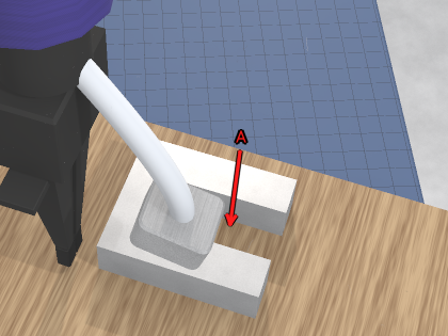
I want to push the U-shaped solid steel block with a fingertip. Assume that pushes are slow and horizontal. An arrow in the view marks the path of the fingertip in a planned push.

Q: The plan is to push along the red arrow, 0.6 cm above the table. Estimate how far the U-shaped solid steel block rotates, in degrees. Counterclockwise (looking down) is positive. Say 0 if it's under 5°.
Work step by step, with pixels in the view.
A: The push goes from [240, 151] to [230, 224].
In the view, it goes mostly down.
The center of mass is at [190, 221]. Projected to the push's height, it's at [189, 227].
The push's line passes right of the center of mass.
Pushing down, right of the center of mass, turns it clockwise.
Answer: -22
